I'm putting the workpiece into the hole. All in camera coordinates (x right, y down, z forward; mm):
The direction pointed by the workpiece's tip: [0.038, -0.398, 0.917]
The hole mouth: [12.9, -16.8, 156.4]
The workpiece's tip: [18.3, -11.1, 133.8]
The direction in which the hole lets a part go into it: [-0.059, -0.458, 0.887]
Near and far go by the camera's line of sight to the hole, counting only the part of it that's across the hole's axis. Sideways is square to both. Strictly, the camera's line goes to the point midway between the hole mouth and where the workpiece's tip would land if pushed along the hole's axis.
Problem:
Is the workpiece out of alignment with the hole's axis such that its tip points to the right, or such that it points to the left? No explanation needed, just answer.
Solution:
Right

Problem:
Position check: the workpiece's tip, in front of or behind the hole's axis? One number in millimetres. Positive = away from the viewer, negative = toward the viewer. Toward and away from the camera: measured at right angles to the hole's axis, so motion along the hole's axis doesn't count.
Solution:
-3

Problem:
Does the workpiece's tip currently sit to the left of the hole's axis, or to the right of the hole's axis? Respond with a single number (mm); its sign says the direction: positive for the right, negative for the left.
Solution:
6

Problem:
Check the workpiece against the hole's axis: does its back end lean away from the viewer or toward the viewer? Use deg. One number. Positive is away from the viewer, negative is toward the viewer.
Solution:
-6
